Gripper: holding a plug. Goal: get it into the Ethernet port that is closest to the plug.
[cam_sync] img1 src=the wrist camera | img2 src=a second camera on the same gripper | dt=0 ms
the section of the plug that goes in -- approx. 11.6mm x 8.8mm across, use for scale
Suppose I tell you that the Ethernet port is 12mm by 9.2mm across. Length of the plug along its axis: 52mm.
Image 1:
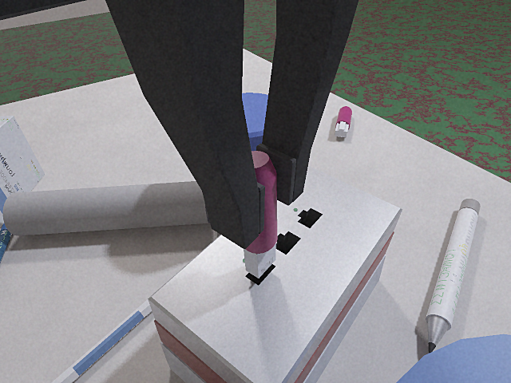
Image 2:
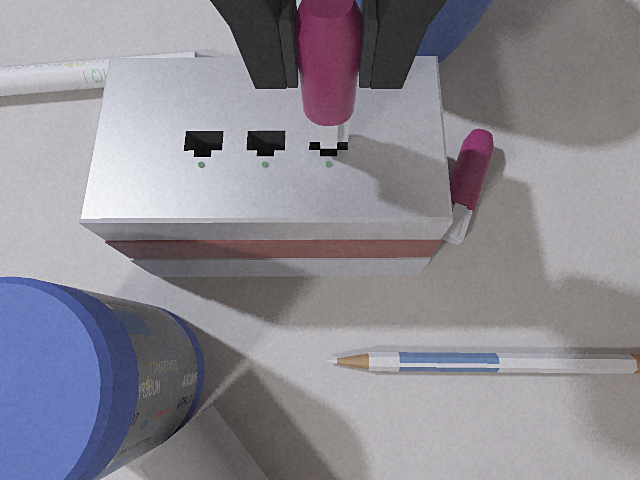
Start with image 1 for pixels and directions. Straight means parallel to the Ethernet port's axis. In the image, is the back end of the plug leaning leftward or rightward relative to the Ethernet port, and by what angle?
Leftward, 4°
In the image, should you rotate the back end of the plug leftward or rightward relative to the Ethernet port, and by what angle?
Rightward, 4°
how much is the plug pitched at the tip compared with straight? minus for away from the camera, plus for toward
+2°
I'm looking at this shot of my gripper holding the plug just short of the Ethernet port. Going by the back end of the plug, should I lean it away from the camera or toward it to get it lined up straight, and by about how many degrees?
Toward the camera, 2°
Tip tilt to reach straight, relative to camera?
2° away from the camera.
